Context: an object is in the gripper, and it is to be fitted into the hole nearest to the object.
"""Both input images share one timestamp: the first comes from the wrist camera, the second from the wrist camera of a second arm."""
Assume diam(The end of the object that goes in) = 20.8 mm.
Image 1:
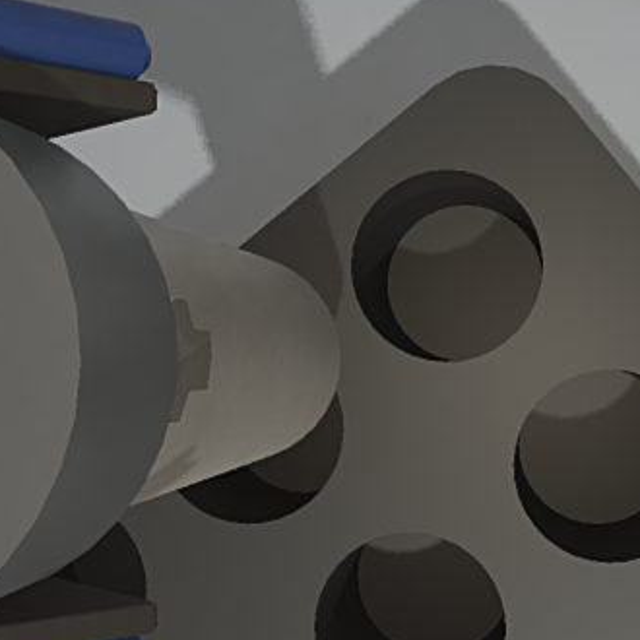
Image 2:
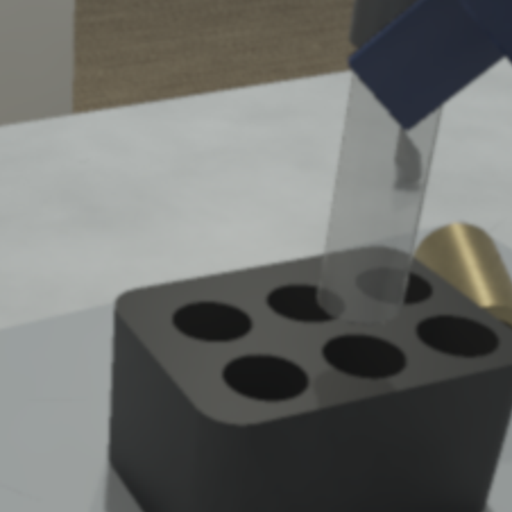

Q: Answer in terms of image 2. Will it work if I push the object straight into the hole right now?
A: No. Shift the object 0.37 cm right and 0.82 cm to the far side. Then push it straight in.
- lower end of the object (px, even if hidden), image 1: [240, 357]
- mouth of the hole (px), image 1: [248, 428]
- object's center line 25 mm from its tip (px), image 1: [169, 357]
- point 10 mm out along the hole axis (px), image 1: [227, 433]
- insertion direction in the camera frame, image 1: [0.04, 0.00, 1.00]
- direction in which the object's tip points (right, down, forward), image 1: [0.04, 0.00, 1.00]
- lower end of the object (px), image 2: [358, 305]
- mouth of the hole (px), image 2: [364, 355]
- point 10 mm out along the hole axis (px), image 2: [370, 323]
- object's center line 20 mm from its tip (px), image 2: [371, 233]
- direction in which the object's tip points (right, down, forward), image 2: [-0.02, 0.82, 0.57]
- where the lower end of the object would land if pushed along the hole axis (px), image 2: [347, 369]
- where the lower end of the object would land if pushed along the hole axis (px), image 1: [279, 357]
